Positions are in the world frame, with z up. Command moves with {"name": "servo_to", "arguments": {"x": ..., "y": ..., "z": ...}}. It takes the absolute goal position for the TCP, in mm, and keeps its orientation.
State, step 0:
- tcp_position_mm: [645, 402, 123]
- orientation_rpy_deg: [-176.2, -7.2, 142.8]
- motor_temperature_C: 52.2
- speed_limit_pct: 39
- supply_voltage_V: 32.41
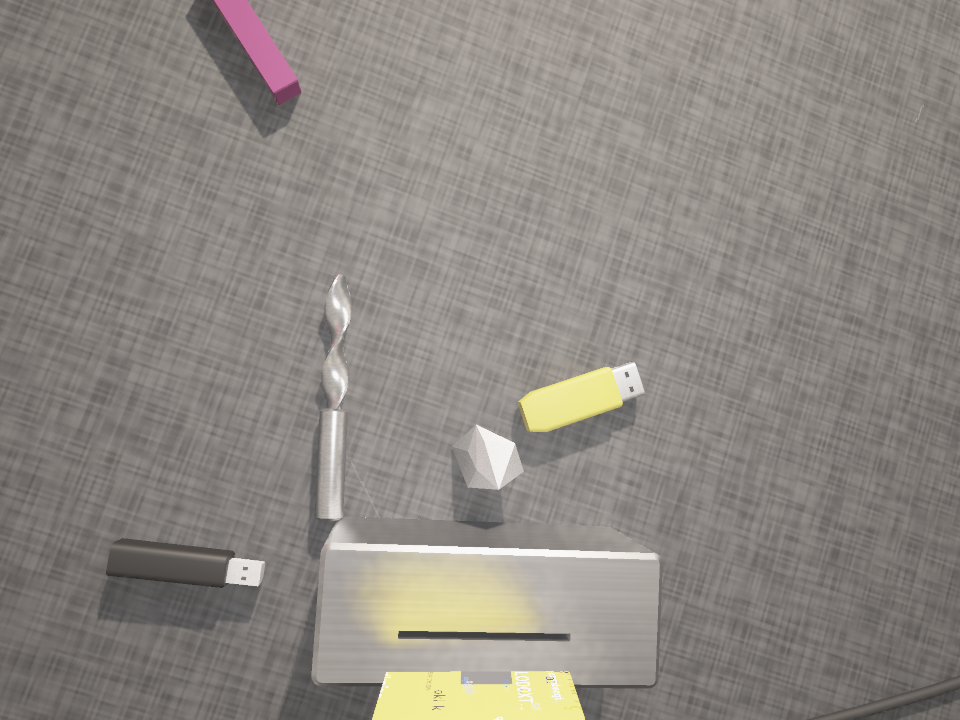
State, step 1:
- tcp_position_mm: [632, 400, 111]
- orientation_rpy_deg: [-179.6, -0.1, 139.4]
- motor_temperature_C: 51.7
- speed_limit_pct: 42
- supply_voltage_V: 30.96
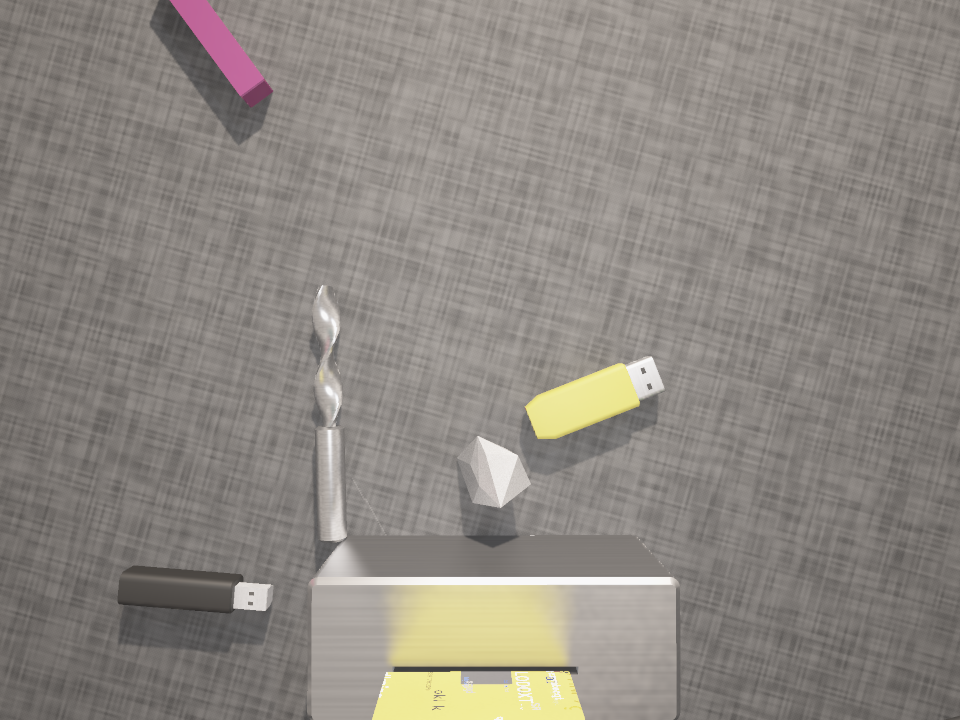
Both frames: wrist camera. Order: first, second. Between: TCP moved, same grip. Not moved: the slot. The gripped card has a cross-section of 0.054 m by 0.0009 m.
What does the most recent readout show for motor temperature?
51.7 C

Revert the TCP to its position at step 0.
{"name": "servo_to", "arguments": {"x": 645, "y": 402, "z": 123}}

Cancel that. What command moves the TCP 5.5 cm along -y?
{"name": "servo_to", "arguments": {"x": 632, "y": 345, "z": 111}}
